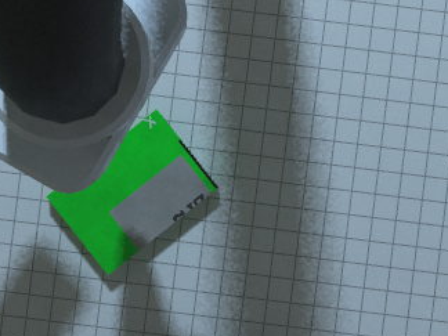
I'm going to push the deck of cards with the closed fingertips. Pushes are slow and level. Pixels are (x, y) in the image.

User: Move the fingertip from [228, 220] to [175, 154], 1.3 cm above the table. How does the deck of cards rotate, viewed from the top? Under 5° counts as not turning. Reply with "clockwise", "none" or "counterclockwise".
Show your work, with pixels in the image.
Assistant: In the image, it goes mostly up.
The center of mass is at [132, 191].
The push's line passes right of the center of mass.
Pushing up, right of the center of mass, turns it counterclockwise.
Answer: counterclockwise
